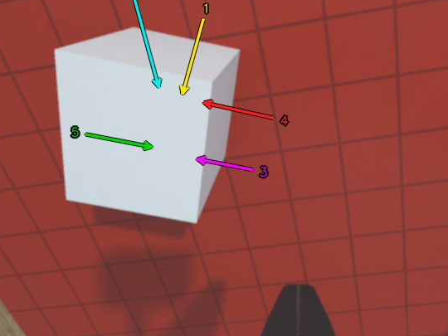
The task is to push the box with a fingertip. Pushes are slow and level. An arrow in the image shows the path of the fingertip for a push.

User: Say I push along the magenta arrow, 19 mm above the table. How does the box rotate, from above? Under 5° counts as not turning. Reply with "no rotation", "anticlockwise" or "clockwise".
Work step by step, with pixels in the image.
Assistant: The push goes from (252, 169) to (197, 159).
In the image, it goes mostly left.
The center of mass is at (162, 116). Projected to the push's height, it's at (175, 104).
The push's line passes below the center of mass.
Pushing left, below the center of mass, turns it clockwise.
Answer: clockwise
